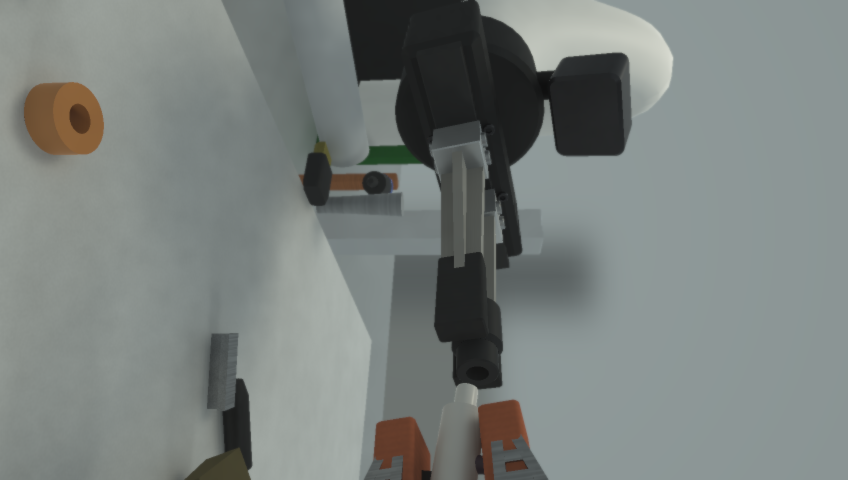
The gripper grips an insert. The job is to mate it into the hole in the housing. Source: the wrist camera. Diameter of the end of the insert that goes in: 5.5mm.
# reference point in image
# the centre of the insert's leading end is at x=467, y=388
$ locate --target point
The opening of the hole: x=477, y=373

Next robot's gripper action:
Swing the insert's tail end 8° to the right and 6° toward the viewer, pivoting on its tip. Shift the insert 2.7 mm to the right and 9.5 mm away from the viewer. Then guide it straight in.
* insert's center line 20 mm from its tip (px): x=455, y=469
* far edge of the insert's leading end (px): x=467, y=394
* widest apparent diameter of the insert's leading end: 22 px
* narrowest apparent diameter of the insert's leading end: 11 px
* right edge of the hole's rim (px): x=488, y=373
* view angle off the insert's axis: 61°
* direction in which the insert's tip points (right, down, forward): [0.19, -0.69, 0.70]
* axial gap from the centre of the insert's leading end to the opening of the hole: 11.8 mm
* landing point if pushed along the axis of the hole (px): x=467, y=351
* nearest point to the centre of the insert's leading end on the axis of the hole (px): x=478, y=411
